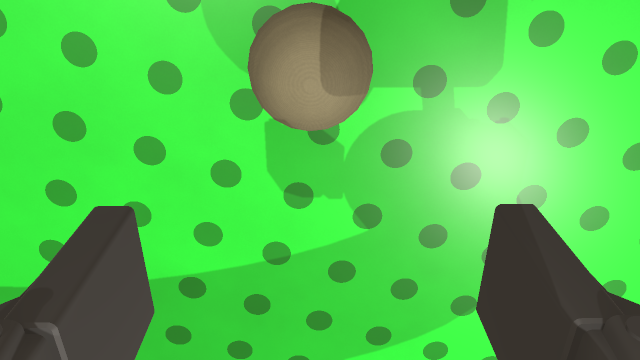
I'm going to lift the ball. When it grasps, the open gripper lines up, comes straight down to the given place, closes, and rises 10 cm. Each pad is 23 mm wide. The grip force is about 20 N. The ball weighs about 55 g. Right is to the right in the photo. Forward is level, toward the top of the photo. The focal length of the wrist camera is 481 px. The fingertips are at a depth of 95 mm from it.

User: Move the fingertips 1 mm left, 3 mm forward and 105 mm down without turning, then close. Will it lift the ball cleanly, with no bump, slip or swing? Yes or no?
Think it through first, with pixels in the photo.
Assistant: Open fingertips: (227, 91) and (398, 90)
Their height above the table: 61 mm
Way in: clear.
Between the pads: nothing. They close 5 mm short of it.
Answer: No

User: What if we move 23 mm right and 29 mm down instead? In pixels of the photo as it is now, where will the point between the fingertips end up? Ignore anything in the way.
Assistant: (408, 190)

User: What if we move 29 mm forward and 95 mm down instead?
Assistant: (314, 26)

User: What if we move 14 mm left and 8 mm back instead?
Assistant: (249, 295)

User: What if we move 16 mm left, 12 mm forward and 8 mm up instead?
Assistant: (220, 231)

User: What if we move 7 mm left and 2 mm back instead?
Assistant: (279, 269)

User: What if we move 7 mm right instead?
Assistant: (352, 261)

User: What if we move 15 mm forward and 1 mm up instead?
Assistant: (315, 201)

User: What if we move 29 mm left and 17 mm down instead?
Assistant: (191, 217)
